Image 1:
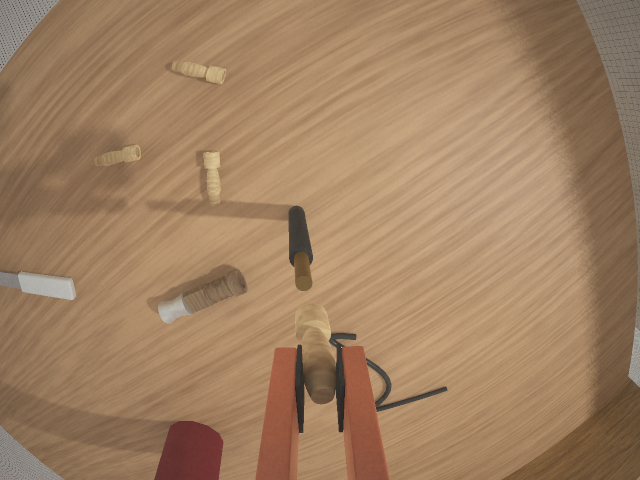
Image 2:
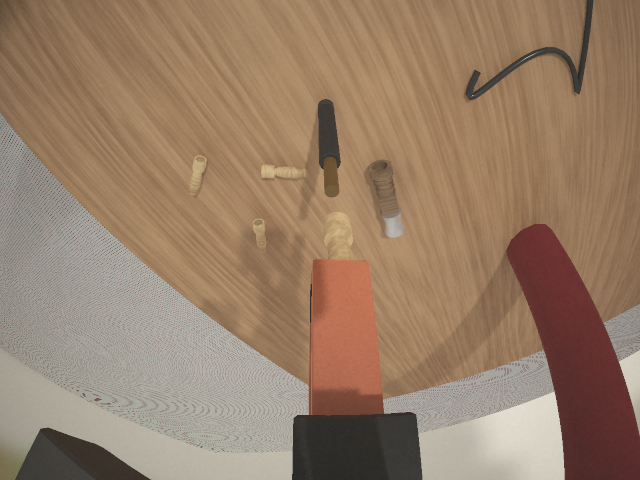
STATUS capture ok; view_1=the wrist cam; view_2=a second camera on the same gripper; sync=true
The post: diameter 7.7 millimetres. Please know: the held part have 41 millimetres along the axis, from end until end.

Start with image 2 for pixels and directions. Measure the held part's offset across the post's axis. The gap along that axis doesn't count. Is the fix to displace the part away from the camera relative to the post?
Yes
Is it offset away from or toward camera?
Toward
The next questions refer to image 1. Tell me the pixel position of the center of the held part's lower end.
(311, 316)
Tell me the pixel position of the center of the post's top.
(303, 283)
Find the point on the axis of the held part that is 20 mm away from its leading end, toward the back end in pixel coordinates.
(315, 349)
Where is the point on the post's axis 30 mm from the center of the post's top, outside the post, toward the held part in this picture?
(308, 320)
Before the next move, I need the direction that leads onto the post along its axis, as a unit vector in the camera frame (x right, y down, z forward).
[-0.09, -0.33, 0.94]
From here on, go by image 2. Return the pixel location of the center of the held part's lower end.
(336, 222)
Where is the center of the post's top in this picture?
(331, 191)
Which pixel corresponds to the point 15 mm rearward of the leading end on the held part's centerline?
(339, 246)
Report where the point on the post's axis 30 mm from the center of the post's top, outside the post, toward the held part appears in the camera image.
(334, 231)
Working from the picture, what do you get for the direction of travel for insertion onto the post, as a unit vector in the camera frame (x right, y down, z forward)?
[-0.01, -0.69, 0.72]
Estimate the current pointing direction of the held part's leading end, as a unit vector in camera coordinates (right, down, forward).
[-0.03, -0.69, 0.73]
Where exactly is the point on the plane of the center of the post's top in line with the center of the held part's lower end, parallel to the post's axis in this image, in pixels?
(334, 189)
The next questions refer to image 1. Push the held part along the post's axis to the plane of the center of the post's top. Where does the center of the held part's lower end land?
(307, 285)
